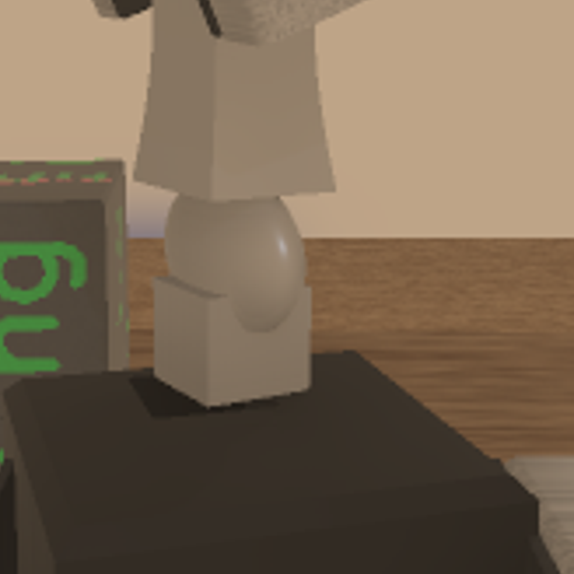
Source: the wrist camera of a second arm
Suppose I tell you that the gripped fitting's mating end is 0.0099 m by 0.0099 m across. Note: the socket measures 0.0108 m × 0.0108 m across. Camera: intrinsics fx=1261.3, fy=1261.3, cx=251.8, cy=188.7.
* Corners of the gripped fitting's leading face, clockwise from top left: (157, 378), (249, 363), (305, 390), (208, 407)
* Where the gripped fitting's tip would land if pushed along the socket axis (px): (230, 388)
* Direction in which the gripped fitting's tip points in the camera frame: [-0.01, 0.99, 0.14]
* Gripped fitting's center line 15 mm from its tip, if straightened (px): (230, 213)
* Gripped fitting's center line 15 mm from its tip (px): (231, 212)
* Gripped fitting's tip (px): (230, 384)
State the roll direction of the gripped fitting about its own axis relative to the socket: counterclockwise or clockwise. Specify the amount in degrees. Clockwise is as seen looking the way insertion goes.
14 degrees counterclockwise
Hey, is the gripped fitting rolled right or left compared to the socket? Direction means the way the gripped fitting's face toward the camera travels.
Right
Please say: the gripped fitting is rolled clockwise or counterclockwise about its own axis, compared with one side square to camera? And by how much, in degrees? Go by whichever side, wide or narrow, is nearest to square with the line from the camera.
30 degrees counterclockwise
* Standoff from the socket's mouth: 0.4 mm
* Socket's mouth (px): (201, 391)
